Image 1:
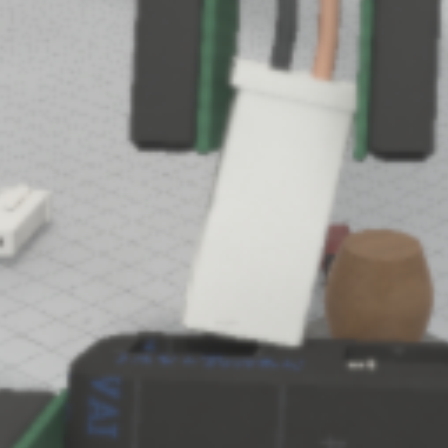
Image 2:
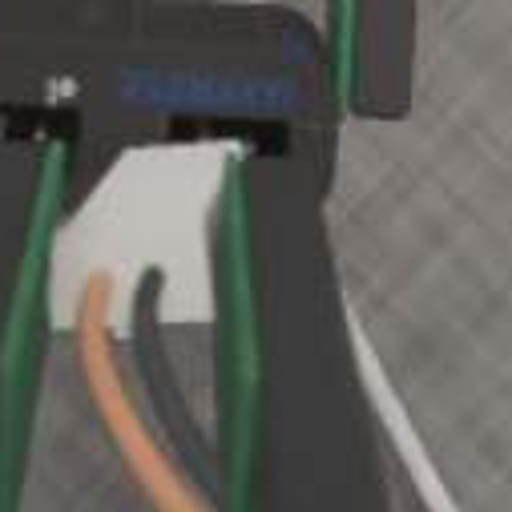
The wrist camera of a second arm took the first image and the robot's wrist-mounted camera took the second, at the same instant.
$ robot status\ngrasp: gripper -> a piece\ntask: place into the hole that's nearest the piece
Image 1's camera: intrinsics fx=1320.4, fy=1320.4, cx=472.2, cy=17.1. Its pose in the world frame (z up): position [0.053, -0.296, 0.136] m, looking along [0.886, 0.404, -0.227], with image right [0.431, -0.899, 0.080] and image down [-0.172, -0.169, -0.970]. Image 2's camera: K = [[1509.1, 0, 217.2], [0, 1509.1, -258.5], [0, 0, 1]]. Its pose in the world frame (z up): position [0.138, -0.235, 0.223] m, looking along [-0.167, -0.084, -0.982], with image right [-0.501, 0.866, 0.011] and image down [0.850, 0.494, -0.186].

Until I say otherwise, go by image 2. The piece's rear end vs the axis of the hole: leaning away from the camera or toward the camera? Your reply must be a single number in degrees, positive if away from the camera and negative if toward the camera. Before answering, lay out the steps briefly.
Tip at (186, 179)
20 mm back along its center line: (141, 254)
If it were straight, that would be at (187, 274)
The difference has a component of 20.3 px toward the camera
At about 11.84 px/mm, that's 20.3 / 11.84 = 1.7 mm
Its rear end leans asin(1.7 / 20) = 5° that way, so its tip points away from the camera
So: -5
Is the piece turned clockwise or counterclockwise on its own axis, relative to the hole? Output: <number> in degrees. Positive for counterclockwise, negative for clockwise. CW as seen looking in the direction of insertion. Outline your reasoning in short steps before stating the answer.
Across its tip, its midline runs from (127, 184) to (245, 175)
Matched to the hole, that would run from (127, 172) to (246, 187)
So it's rolled about 12° counterclockwise
So: 12
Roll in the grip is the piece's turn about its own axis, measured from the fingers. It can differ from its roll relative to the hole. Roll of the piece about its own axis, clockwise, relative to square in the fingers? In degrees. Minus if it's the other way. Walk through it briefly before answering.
Across its tip, its midline runs from (127, 184) to (245, 175)
Square in the fingers, that would run from (127, 172) to (246, 186)
So it's rolled about 11° counterclockwise
So: -11
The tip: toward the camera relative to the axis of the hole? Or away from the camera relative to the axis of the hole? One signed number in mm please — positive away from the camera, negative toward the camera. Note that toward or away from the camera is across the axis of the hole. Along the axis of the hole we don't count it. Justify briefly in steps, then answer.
Image 2: tip at (186, 179), hole at (227, 153)
Image 1: tip at (239, 329), hole at (196, 347)
Let g be the gap along the axis, d the offset away from image 2's camera, and s the offset to the right in image 2
s ≈ -4.0 mm
In image 2 it looks 2.1 mm out along the axis: 0.35 g + 0.93 d + 0.04 s = 2.1
In image 1 it looks 1.7 mm out along the axis: 0.98 g + 0.2 d + 0.01 s = 1.7
Solving: g = 1.4 mm, d = 1.9 mm
So: 1.9
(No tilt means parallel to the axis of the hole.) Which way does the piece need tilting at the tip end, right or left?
Left
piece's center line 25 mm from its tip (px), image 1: (299, 79)
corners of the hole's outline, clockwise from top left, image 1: (125, 352), (142, 337), (263, 342), (253, 357)
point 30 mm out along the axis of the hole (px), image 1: (212, 32)
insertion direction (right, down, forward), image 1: [-0.04, 1.00, -0.05]
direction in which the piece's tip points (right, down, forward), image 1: [-0.23, 0.97, 0.01]
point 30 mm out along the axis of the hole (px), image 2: (239, 298)
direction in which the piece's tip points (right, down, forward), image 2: [0.16, -0.02, 0.99]
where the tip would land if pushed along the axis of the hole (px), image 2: (186, 174)
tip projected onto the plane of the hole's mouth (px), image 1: (239, 343)
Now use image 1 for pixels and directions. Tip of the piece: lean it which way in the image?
Right
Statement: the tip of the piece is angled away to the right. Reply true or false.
false
